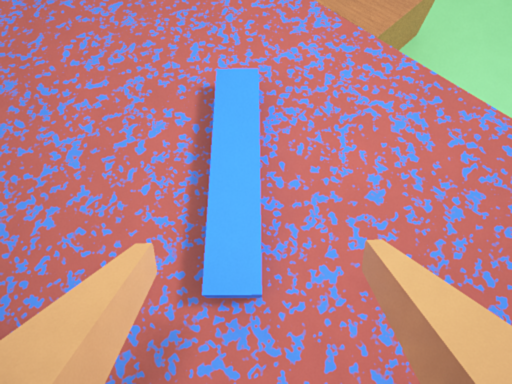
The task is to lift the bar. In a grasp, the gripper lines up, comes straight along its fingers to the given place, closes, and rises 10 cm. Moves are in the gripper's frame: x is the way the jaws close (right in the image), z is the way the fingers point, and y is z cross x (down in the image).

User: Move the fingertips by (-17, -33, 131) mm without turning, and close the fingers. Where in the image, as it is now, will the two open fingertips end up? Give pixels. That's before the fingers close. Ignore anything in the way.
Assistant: (181, 127) and (288, 125)

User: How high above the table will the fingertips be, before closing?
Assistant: 33 mm

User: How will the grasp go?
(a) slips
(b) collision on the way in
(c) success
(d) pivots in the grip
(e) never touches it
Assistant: e

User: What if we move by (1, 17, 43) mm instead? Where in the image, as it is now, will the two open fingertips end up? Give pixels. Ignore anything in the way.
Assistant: (186, 240) and (336, 237)

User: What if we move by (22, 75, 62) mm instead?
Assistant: (230, 301) and (352, 299)

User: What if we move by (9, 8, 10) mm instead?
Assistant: (184, 260) and (374, 258)

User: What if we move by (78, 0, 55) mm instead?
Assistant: (322, 201) and (468, 199)
